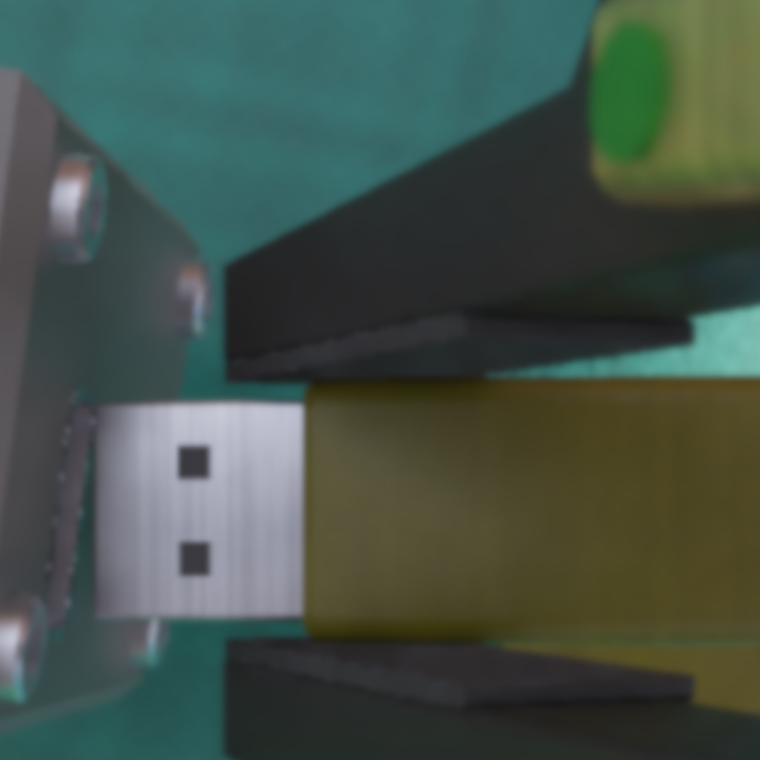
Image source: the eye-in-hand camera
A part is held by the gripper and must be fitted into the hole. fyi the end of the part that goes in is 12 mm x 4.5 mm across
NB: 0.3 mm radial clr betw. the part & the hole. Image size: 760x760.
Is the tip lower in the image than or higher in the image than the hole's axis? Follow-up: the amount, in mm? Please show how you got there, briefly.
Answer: Tip at (101, 510), hole at (68, 515)
Gap along the axis ≈ 1.5 mm
Pushed straight in, it lands at (75, 507)
Its miss has a component of 9.7 px toward the top of the picture
Scale that way ≈ 17.86 px/mm
Offset = 9.7 / 17.86 = 0.5 mm
Final answer: 0.5 mm higher

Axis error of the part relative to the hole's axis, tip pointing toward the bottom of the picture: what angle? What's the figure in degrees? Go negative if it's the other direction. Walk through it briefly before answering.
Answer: Tip at (101, 510)
30 mm back along its center line: (639, 510)
If it were straight, that would be at (634, 583)
The difference has a component of 73.1 px toward the top of the picture
At about 18.25 px/mm, that's 73.1 / 18.25 = 4.0 mm
Its back end leans asin(4.0 / 30) = 8° that way, so its tip points toward the bottom of the picture
Final answer: 8

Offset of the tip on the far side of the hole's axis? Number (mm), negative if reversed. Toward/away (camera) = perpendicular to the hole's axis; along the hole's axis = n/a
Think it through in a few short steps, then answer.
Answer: Tip at (101, 510), hole at (68, 515)
Gap along the axis ≈ 1.5 mm
Pushed straight in, it lands at (75, 507)
Its miss has a component of 5.7 px to the far side
Scale that way ≈ 3.94 px/mm
Offset = 5.7 / 3.94 = 1.4 mm
Final answer: 1.4

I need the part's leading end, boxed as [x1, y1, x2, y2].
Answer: [92, 401, 110, 619]

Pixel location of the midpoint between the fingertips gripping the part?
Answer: (317, 510)

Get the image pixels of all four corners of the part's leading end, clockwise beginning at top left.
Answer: (92, 401), (110, 405), (110, 615), (92, 619)

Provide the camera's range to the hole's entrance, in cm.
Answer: 11.9 cm

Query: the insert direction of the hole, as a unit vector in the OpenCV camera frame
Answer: [-0.99, -0.13, 0.10]

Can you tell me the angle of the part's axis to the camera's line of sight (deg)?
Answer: 77
